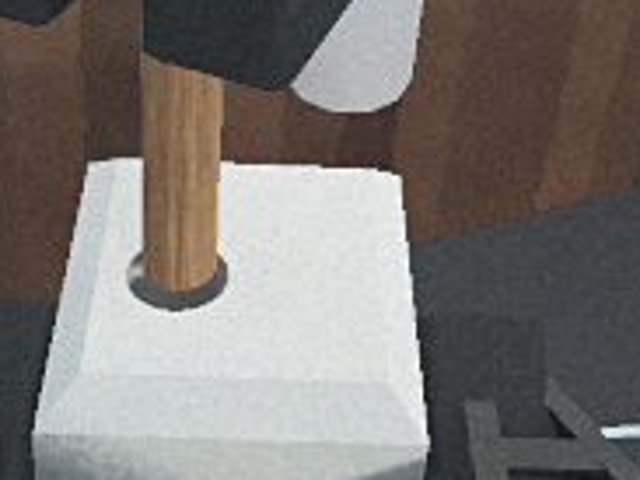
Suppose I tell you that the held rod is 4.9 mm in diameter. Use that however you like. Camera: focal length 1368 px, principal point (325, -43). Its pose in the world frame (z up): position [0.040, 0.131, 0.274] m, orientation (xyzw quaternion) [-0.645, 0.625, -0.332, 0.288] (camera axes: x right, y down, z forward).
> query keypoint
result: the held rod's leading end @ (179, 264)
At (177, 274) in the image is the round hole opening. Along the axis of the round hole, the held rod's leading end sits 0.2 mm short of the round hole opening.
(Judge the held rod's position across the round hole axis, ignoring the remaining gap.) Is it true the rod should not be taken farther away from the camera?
Yes

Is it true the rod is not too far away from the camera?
No

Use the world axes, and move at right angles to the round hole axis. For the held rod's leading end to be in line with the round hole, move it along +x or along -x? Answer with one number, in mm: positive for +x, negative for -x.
-1

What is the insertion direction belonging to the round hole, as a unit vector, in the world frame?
[-0.15, 0.00, -0.99]

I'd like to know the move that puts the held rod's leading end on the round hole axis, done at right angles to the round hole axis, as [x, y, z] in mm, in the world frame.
[-0.7, 0.1, 0.1]

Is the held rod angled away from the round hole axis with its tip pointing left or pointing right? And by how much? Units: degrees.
0°

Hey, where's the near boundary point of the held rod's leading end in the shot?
(178, 290)

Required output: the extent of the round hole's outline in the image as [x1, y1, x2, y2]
[125, 240, 228, 311]

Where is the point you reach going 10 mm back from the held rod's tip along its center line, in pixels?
(180, 139)

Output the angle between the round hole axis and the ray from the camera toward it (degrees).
48

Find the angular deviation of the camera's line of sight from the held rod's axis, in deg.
48

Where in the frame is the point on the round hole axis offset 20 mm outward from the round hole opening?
(182, 8)

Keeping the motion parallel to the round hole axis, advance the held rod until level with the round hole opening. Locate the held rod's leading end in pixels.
(179, 266)

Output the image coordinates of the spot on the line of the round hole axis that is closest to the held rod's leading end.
(177, 272)
